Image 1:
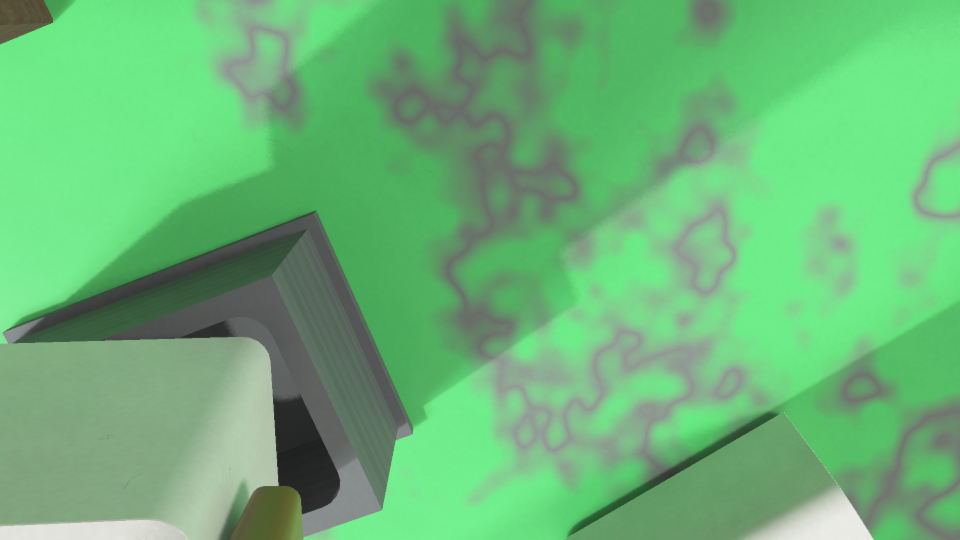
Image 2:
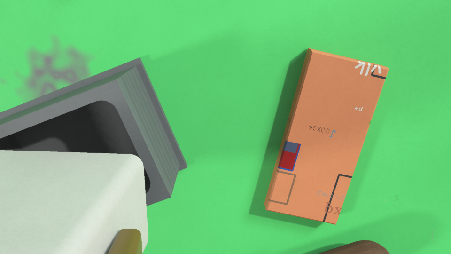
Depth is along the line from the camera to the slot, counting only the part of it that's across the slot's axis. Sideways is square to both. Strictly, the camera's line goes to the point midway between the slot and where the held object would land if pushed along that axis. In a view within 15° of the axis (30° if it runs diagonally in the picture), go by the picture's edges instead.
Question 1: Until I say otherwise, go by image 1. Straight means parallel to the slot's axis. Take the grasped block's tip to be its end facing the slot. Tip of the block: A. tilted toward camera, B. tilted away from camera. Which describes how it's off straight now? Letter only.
B

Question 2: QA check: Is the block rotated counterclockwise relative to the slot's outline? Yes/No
No

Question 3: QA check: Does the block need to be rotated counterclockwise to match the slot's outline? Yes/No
Yes

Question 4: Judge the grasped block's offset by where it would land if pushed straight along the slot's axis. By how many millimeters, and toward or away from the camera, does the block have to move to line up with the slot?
2.1 mm away from the camera.

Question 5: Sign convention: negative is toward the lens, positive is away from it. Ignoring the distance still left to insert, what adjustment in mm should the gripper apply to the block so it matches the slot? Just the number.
2.1

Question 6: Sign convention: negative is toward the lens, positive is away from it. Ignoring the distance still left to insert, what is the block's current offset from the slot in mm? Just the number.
-2.1

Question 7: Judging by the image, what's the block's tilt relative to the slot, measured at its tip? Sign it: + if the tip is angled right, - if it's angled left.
-3°

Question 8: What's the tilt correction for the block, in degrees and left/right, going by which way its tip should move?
3° right

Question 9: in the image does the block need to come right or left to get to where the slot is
right
